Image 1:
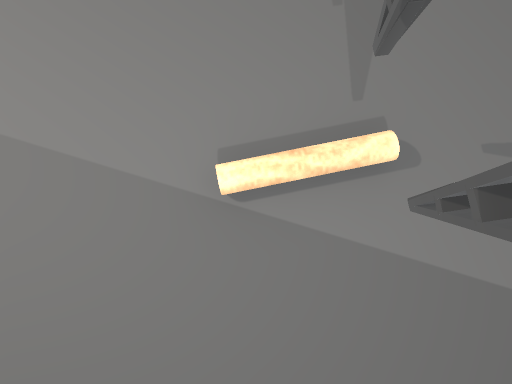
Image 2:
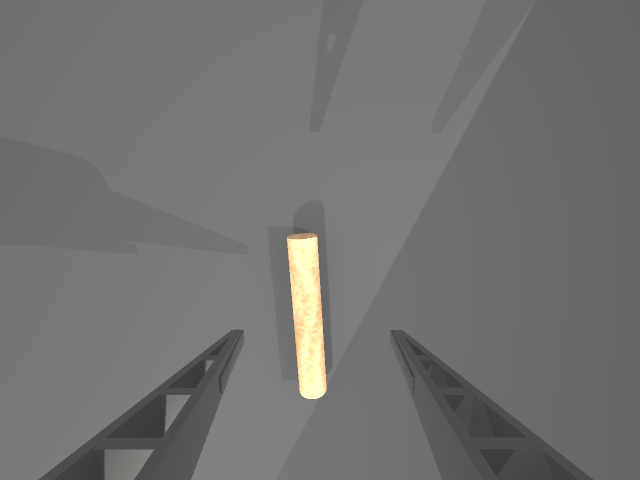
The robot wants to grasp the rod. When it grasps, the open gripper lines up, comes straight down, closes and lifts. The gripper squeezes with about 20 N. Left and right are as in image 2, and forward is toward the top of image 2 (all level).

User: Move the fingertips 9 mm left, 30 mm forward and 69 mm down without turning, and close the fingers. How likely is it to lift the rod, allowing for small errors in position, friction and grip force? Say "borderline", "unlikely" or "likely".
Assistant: borderline

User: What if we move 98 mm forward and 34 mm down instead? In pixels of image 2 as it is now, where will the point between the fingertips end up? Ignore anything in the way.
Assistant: [317, 101]

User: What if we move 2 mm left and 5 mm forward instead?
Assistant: [311, 325]
